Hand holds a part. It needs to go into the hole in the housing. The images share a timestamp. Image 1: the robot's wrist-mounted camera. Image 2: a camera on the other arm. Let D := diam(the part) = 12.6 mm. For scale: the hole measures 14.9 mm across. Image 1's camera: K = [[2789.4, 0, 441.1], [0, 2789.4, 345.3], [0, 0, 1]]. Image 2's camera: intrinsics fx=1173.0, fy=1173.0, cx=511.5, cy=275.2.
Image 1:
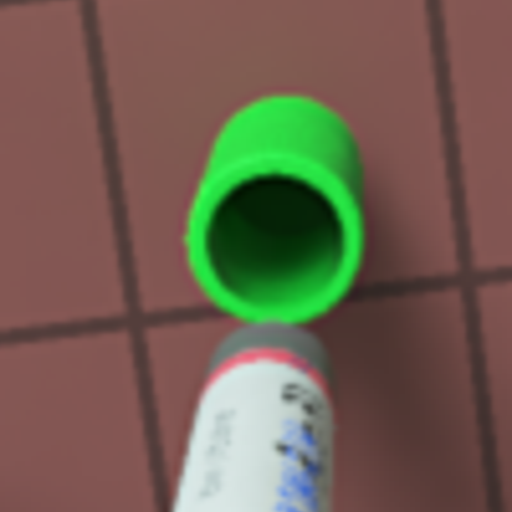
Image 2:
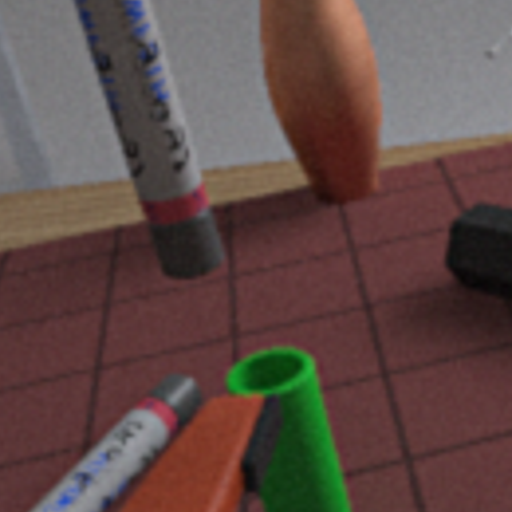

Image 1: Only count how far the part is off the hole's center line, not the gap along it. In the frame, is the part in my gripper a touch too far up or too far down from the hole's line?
down
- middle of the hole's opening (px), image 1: (275, 241)
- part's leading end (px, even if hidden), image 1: (271, 381)
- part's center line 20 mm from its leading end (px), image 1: (264, 434)
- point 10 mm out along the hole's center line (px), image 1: (272, 259)
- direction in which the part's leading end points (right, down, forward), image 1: [-0.03, -0.23, 0.97]
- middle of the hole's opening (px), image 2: (268, 371)
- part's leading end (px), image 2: (194, 267)
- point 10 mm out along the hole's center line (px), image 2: (257, 331)
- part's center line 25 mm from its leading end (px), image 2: (159, 153)
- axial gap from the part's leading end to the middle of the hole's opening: 27 mm
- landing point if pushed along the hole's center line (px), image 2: (227, 379)
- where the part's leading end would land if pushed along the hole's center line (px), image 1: (279, 322)
